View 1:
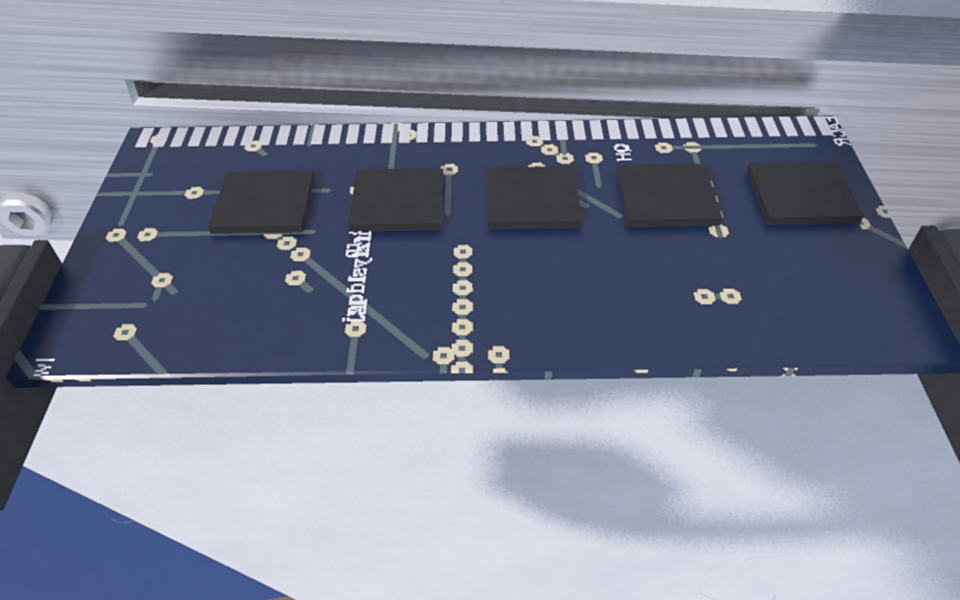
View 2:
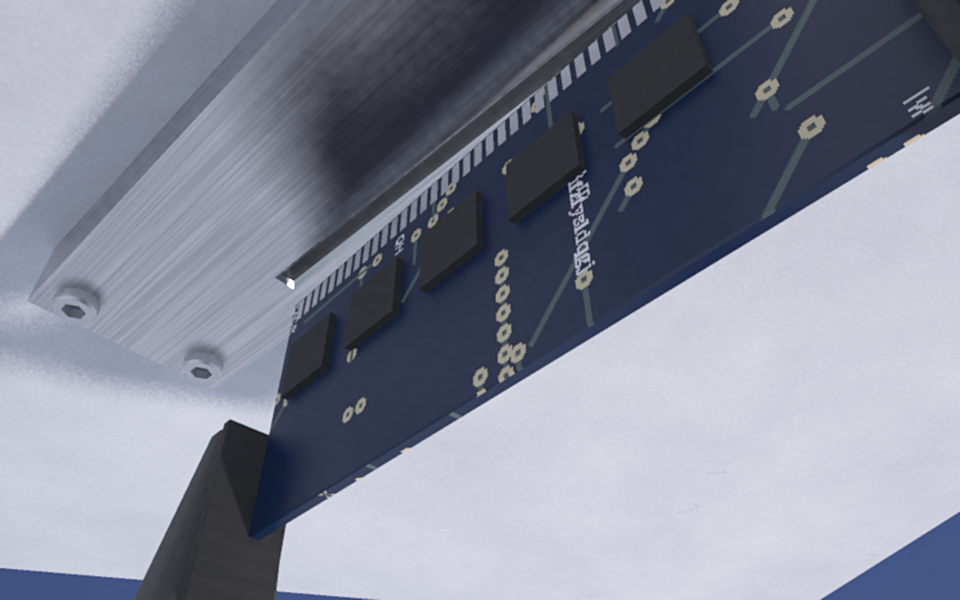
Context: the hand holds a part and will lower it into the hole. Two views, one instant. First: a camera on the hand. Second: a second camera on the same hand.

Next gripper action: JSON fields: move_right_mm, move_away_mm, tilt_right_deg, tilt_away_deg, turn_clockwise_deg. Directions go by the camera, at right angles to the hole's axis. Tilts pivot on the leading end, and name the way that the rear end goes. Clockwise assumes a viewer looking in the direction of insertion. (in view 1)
{"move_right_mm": 0.2, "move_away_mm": 0.0, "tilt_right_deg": 0, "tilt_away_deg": 0, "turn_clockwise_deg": 4}
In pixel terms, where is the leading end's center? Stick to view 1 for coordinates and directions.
[481, 126]
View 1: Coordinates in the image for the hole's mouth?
[483, 106]
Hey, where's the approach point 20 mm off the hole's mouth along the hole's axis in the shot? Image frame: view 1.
[485, 218]
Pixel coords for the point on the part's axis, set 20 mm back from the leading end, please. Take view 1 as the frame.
[483, 244]
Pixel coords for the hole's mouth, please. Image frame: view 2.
[487, 122]
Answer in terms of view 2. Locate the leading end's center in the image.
[489, 140]
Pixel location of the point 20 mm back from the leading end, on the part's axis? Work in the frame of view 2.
[492, 259]
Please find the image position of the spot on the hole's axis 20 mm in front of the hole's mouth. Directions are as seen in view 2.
[490, 234]
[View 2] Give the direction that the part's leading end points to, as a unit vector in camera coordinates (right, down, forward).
[-0.01, -0.75, 0.66]
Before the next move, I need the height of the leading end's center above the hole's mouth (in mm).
3.9
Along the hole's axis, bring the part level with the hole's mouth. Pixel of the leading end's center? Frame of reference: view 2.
[489, 121]
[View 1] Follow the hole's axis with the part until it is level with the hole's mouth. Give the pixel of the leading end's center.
[481, 106]
